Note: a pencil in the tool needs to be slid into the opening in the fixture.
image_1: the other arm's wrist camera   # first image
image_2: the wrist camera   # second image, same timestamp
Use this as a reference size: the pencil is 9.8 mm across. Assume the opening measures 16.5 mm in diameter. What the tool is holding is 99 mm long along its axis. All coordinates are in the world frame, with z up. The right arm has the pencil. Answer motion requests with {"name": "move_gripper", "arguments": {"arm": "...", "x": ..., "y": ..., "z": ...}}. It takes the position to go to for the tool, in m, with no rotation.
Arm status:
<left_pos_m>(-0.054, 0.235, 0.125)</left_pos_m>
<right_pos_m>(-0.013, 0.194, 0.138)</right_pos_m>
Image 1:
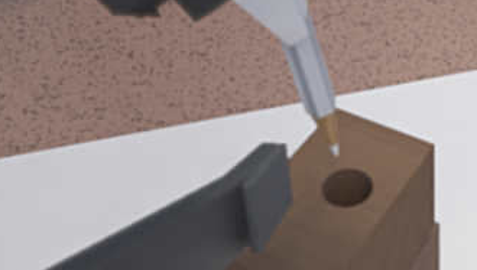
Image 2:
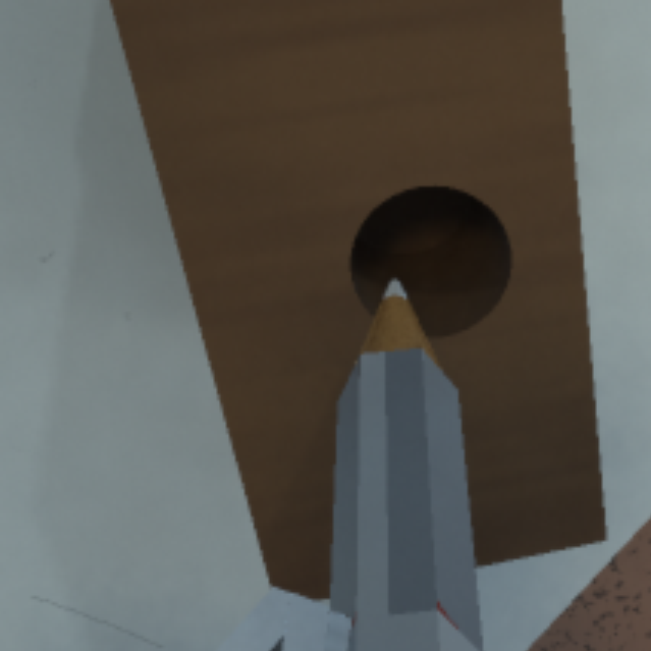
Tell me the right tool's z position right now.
0.138 m
